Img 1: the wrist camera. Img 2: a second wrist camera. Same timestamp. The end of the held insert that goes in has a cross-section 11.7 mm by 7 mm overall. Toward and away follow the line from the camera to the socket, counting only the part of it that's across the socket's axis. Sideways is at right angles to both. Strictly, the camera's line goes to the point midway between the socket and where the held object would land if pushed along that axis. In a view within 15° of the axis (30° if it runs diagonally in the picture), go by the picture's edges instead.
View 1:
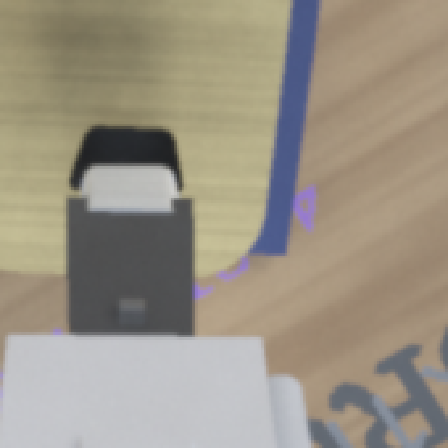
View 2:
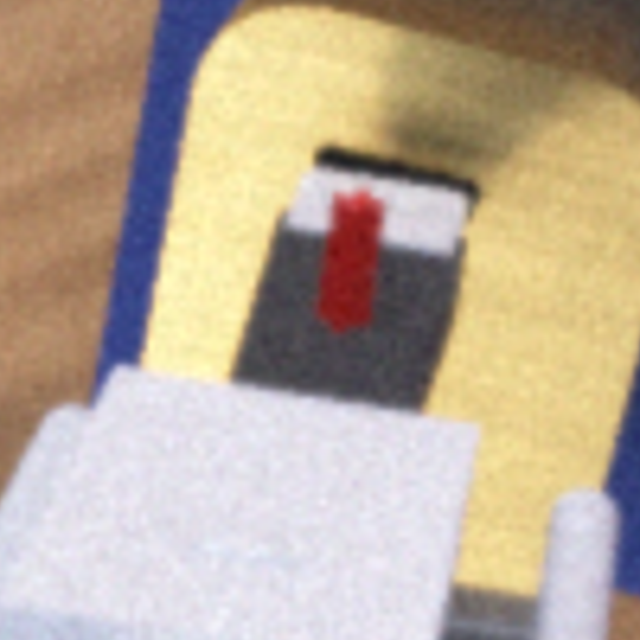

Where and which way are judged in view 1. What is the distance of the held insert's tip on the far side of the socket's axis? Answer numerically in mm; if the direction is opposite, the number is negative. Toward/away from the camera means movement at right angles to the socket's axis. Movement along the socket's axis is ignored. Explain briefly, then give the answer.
View 1: leading end at (128, 194), socket at (128, 160)
View 2: leading end at (382, 223), socket at (390, 209)
Let g be the gap along the axis, d the offset away from view 1's camera, and s the offset to the right in view 1
s ≈ -0.5 mm
In view 1 it looks 3.5 mm out along the axis: 0.42 g + 0.91 d = 3.5
In view 2 it looks 1.1 mm out along the axis: 0.48 g - 0.81 d + 0.34 s = 1.1
Solving: g = 5.1 mm, d = 1.5 mm
Final answer: +1.5

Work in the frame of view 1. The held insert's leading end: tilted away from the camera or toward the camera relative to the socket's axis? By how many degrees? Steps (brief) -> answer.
If it were straight, the held insert would be seen about 26° from end-on
It's seen about 28° from end-on
Its rear end leans 28 - 26 = 2° away from the camera, so its leading end points toward the camera
Final answer: toward, 2°

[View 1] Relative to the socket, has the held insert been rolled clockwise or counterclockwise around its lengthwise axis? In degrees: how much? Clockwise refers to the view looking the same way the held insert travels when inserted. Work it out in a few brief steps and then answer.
Across its leading end, its midline runs from (76, 194) to (181, 195)
Matched to the socket, that would run from (76, 191) to (180, 198)
So it's rolled about 4° counterclockwise
Final answer: counterclockwise, 4°
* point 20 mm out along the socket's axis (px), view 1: (141, 248)
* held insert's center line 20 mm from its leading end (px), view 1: (130, 295)
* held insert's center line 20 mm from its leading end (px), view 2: (337, 359)
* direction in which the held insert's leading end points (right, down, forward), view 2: [0.00, -0.35, 0.93]
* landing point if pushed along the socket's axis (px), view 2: (396, 191)
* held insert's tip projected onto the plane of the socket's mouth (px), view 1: (125, 173)

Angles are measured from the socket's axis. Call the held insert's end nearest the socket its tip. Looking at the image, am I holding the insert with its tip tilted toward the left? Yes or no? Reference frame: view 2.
Yes

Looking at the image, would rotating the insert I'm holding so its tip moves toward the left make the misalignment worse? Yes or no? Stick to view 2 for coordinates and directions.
Yes
